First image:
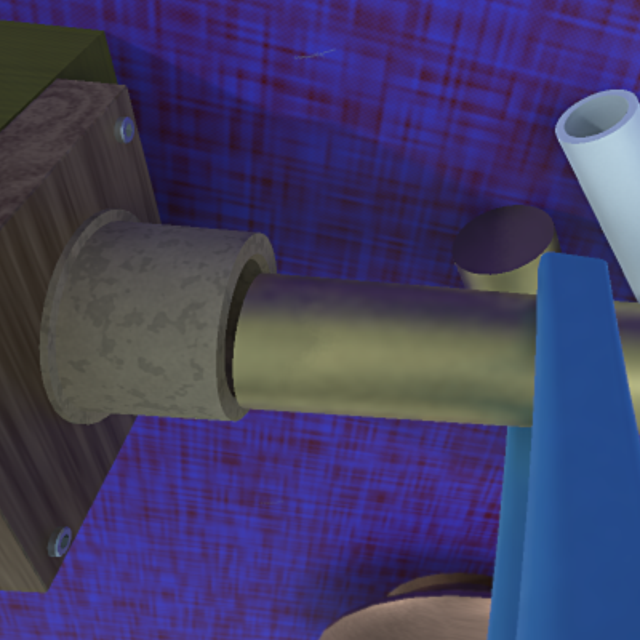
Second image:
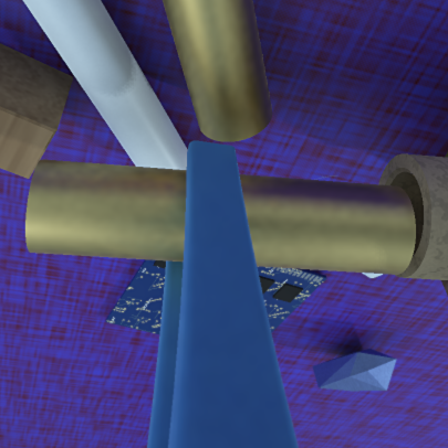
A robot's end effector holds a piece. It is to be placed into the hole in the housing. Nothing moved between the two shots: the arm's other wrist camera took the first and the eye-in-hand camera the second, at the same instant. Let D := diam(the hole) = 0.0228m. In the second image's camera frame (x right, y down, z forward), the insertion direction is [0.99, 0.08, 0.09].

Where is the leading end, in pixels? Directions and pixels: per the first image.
(256, 339)

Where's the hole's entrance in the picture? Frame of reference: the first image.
(250, 325)

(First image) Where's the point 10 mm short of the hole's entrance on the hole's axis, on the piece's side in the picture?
(309, 329)

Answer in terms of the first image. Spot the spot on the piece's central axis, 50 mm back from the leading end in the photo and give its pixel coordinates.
(554, 361)

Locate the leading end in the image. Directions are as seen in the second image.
(394, 229)

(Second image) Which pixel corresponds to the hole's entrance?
(399, 214)

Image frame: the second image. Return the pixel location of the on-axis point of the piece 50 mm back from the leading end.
(201, 216)

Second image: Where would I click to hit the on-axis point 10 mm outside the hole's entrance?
(363, 211)

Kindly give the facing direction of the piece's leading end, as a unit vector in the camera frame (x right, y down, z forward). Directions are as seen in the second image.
[0.99, 0.08, 0.09]

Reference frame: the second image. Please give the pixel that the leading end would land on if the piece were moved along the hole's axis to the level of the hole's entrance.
(403, 230)

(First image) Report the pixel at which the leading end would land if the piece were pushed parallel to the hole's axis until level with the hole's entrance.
(241, 338)

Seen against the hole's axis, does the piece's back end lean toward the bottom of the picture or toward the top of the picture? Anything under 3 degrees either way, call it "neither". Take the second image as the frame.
neither

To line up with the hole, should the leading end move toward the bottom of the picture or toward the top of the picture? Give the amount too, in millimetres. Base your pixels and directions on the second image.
up, 4.0 mm

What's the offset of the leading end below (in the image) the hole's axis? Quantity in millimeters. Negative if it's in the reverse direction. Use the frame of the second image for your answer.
4.0

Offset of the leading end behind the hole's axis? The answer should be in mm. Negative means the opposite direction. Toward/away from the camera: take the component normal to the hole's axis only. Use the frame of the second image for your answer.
-2.0

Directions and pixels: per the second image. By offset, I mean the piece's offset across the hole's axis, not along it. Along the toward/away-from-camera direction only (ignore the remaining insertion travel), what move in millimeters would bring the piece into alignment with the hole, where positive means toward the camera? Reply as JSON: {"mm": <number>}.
{"mm": -2.0}
